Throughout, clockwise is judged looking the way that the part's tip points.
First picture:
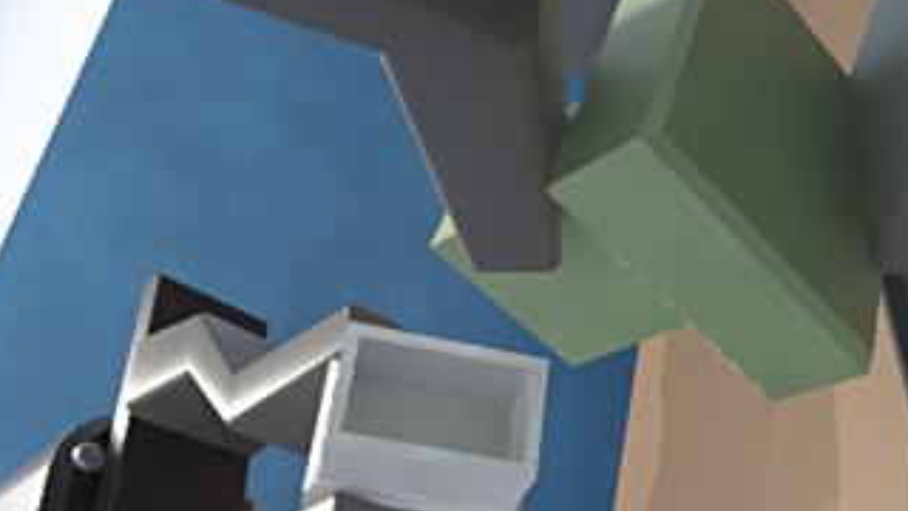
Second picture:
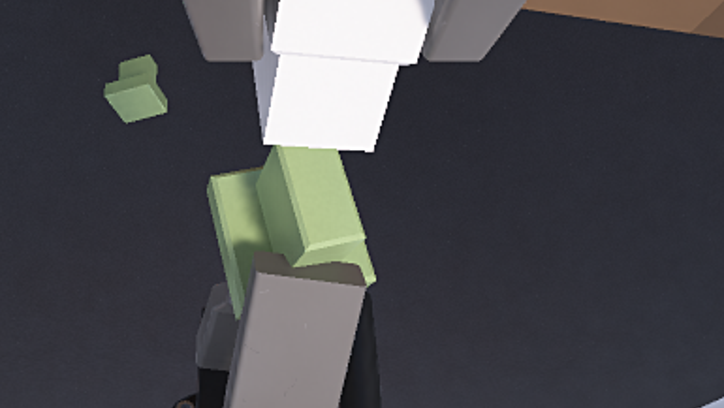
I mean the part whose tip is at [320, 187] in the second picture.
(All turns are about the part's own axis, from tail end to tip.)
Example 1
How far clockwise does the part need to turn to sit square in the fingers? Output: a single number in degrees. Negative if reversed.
-19
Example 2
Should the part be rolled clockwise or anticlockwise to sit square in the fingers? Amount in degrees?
anticlockwise, 19 deg
